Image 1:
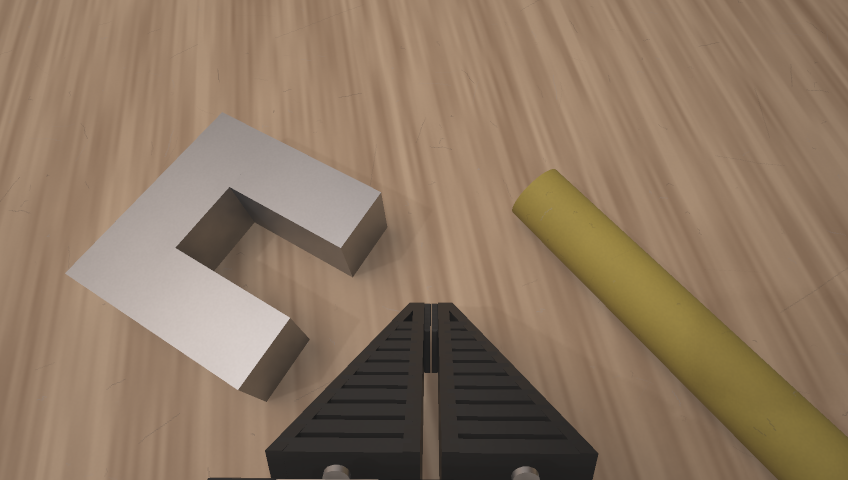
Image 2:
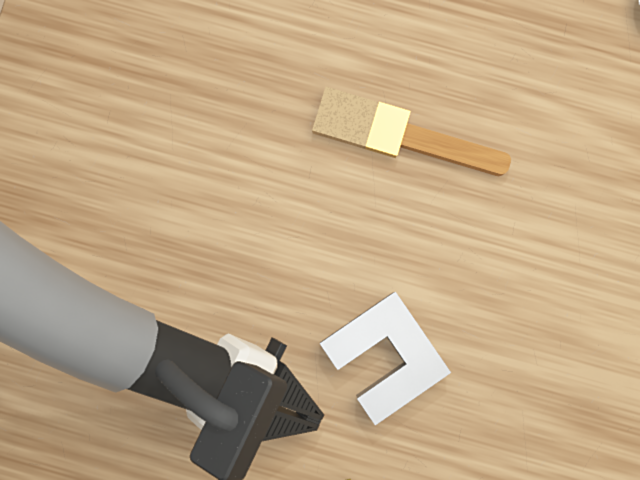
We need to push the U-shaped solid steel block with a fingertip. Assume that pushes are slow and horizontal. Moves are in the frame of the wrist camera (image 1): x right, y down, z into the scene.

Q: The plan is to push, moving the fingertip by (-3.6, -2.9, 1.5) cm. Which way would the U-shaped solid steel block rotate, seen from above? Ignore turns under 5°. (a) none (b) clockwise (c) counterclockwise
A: c
